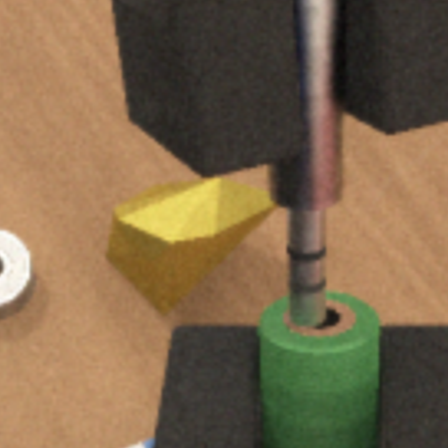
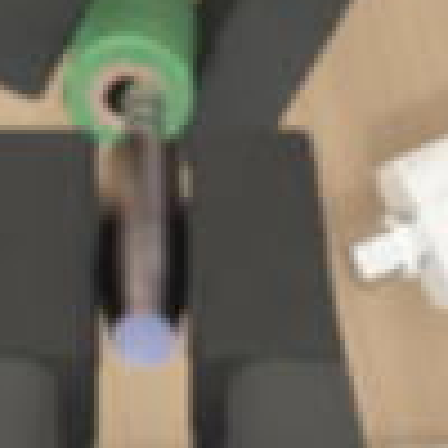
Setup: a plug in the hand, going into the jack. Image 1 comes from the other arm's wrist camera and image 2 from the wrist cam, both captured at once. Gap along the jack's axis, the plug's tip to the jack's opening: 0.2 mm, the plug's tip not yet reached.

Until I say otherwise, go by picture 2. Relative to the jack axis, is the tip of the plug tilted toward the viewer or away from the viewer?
Away

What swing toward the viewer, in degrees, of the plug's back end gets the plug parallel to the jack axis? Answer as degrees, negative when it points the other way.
-4

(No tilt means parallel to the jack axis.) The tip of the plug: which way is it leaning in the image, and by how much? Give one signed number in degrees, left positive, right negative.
2°

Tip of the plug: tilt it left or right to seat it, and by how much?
Right by 2°
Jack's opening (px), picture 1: [319, 317]
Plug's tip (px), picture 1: [307, 320]
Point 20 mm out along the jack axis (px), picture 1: [319, 121]
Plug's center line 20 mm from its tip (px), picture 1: [305, 131]
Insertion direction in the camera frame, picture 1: [0.00, 0.87, 0.49]
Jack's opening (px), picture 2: [127, 97]
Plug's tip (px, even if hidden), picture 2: [143, 96]
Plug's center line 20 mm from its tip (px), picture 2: [143, 203]
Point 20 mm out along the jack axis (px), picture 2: [115, 221]
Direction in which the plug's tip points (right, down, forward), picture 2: [0.00, -0.42, 0.91]
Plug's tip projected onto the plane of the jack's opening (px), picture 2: [143, 94]
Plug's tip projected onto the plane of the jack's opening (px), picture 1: [307, 322]
